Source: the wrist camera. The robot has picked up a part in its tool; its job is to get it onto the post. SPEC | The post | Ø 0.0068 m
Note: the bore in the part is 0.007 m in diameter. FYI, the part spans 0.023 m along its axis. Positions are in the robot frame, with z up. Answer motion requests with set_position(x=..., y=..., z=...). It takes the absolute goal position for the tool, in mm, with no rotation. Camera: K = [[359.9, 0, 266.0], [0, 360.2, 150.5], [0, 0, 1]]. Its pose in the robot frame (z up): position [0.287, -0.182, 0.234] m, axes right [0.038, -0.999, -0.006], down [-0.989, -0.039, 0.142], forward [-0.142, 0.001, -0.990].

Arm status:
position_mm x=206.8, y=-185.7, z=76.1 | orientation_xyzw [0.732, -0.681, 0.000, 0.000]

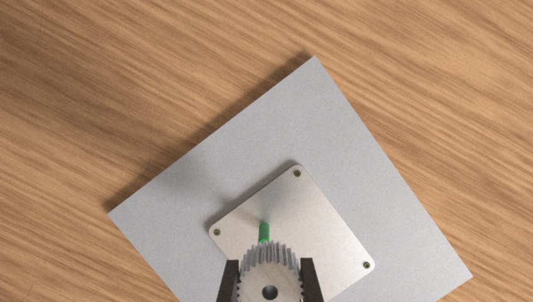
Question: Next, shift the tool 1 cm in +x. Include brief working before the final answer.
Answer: Now at x=206.8, y=-185.7, z=76.1
Move by x=10.0, y=0.0, z=0.0
x: 206.8 + 10.0 = 216.8
y: -185.7 + 0.0 = -185.7
z: 76.1 + 0.0 = 76.1
So: set_position(x=216.8, y=-185.7, z=76.1)
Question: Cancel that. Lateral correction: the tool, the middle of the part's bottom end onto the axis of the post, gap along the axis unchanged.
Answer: set_position(x=207.1, y=-182.3, z=76.1)
